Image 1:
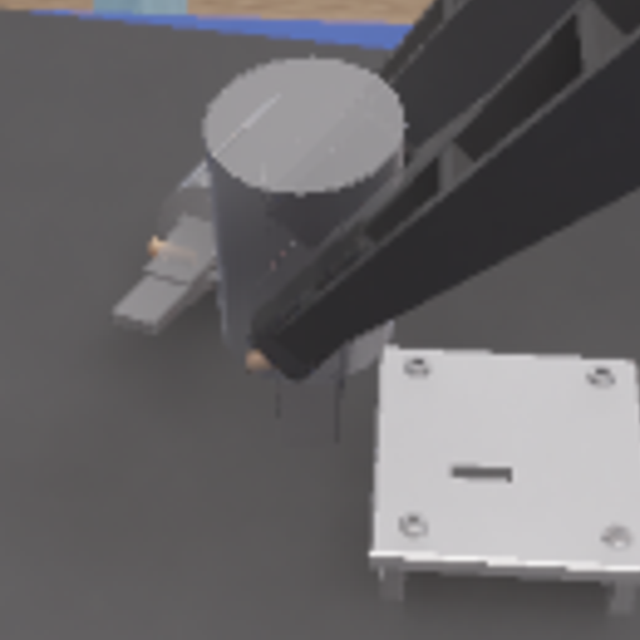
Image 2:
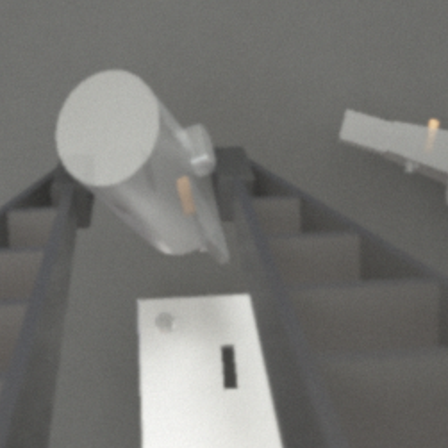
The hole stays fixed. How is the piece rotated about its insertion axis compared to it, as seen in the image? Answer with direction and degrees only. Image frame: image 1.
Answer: counterclockwise 10 degrees
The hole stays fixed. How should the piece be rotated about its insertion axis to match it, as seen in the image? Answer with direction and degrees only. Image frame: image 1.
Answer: clockwise 10 degrees
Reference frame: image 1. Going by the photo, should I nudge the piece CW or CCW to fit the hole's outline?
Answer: Nudge it 10° CW.
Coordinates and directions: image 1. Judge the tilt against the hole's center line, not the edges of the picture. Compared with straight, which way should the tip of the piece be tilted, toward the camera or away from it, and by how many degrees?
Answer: Toward the camera, 20°
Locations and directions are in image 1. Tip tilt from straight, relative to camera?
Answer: 20° away from the camera.
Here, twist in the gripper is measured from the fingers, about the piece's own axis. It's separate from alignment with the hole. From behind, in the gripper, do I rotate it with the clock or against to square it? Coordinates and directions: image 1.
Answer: with
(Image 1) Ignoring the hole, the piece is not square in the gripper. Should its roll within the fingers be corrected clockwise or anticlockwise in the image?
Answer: Clockwise
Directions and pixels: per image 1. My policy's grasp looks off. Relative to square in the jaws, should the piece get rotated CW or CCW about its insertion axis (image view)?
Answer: CW
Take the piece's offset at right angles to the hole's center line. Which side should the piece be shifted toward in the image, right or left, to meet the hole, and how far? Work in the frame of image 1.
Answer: Right, 23.8 mm
